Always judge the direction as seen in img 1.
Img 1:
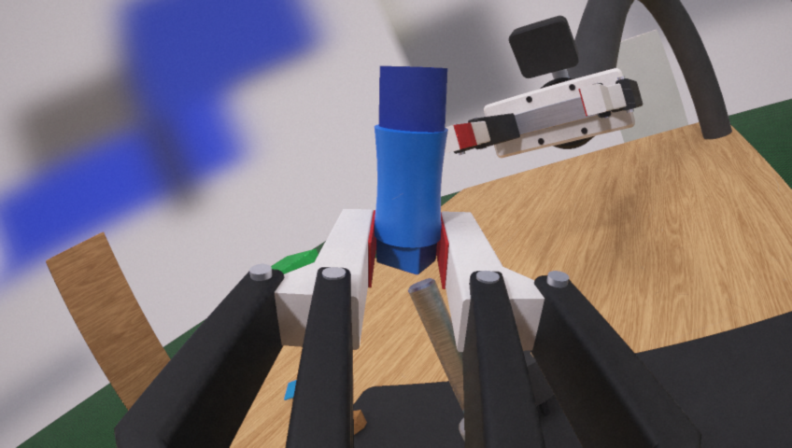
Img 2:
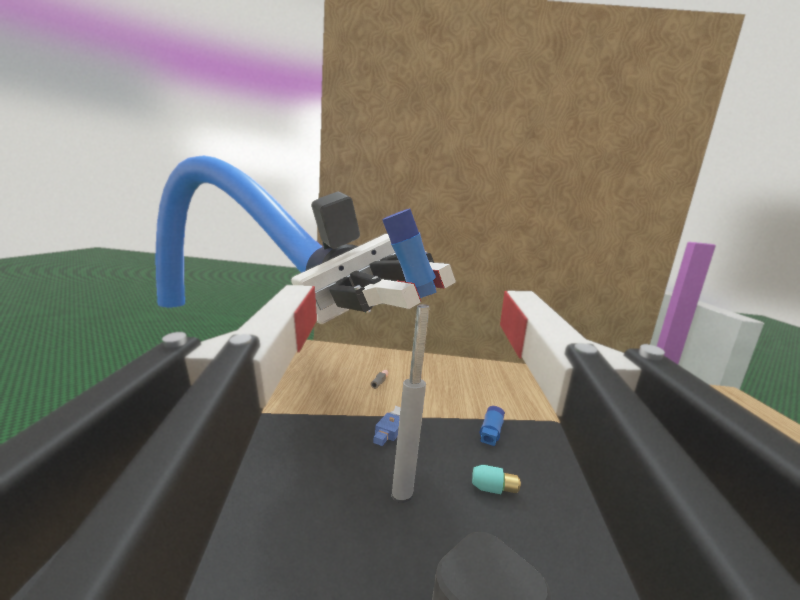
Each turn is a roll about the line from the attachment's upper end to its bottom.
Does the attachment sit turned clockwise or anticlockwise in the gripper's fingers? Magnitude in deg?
Clockwise, 31 degrees
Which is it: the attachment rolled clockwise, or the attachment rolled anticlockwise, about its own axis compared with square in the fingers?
Clockwise
